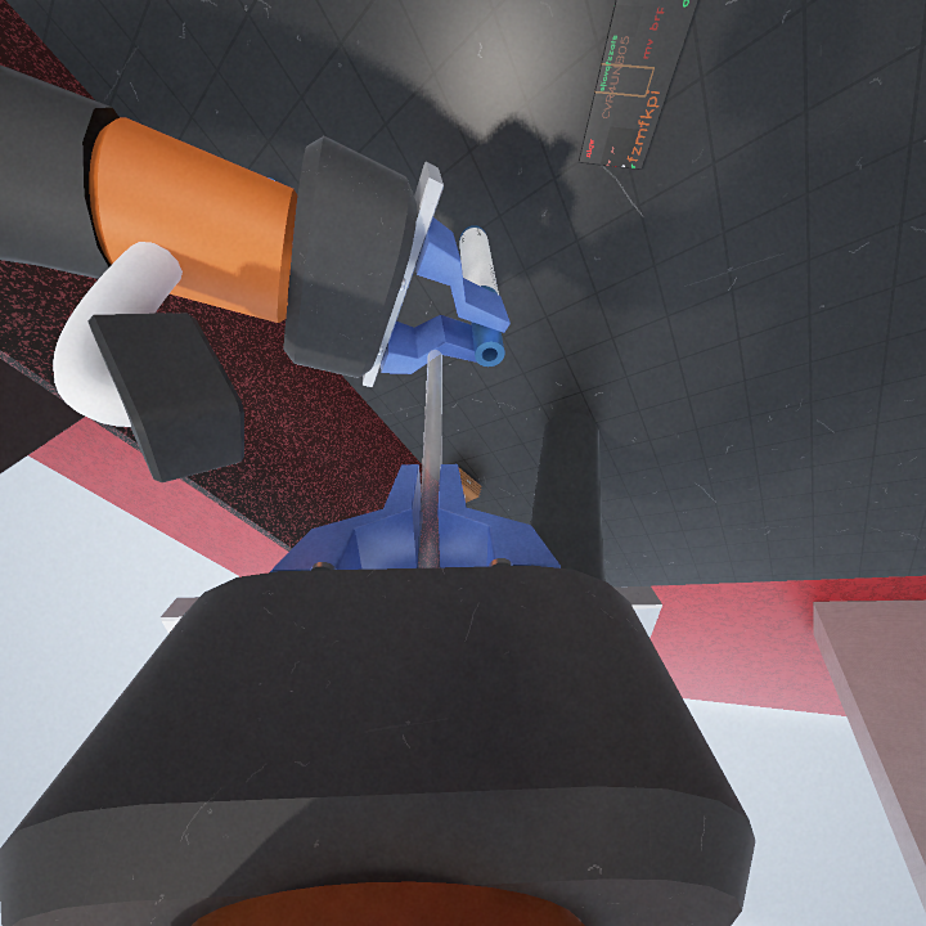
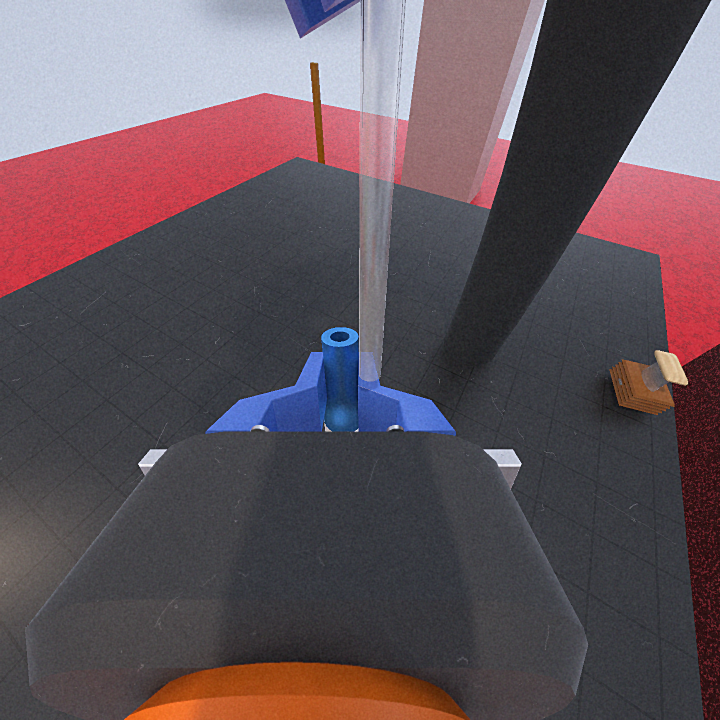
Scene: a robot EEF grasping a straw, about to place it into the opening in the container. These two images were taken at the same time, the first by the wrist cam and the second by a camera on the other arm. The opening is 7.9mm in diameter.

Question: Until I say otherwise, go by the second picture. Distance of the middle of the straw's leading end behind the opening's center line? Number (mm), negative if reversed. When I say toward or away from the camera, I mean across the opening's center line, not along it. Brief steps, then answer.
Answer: The second picture: tip at (369, 374), opening at (339, 336)
The first picture: tip at (435, 356), opening at (489, 354)
Let g be the gap along the axis, d the offset away from the second picture's camera, and s the offset to the right in the second picture
s ≈ 10.6 mm
In the second picture it looks -12.8 mm out along the axis: 0.85 g + 0.52 d - 0.03 s = -12.8
In the first picture it looks -26.5 mm across the axis (right is positive): 0.83 d - 0.56 s = -26.5
Solving: g = 0.5 mm, d = -24.8 mm
So: -24.8
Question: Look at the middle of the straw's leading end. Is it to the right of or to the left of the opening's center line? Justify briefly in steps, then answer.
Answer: Tip at (369, 374), opening at (339, 336)
Gap along the axis ≈ 0.5 mm
Pushed straight in, it lands at (369, 375)
Its miss has a component of 28.9 px to the right
Scale that way ≈ 2.73 px/mm
Offset = 28.9 / 2.73 = 10.6 mm
So: Right
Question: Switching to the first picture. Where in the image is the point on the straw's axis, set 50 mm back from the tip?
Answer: (433, 432)
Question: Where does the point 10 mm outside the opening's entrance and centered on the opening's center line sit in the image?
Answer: (491, 367)
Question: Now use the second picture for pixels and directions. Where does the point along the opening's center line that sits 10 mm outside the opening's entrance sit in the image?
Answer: (338, 314)
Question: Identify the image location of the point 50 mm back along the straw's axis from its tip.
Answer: (375, 200)
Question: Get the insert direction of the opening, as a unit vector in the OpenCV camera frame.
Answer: [0.00, 0.80, 0.59]
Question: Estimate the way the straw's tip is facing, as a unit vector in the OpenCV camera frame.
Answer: [-0.01, 0.80, 0.61]
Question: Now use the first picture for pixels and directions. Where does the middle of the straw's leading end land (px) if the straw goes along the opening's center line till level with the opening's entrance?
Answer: (435, 355)
